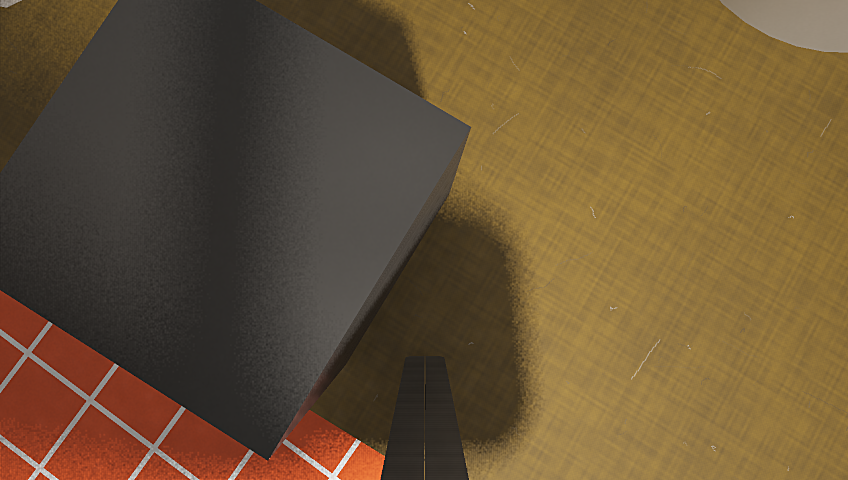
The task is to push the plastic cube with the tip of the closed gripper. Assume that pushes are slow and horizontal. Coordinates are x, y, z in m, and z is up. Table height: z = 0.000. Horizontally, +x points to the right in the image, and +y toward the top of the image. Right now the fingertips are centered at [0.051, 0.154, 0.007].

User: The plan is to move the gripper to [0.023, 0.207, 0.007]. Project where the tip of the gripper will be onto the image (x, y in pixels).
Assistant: [335, 185]

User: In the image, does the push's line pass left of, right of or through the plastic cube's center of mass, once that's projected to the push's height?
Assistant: Right of it

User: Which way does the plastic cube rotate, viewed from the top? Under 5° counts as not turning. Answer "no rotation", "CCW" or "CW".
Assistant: CCW

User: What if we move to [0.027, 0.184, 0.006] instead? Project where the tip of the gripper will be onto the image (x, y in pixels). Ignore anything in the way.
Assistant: [348, 260]
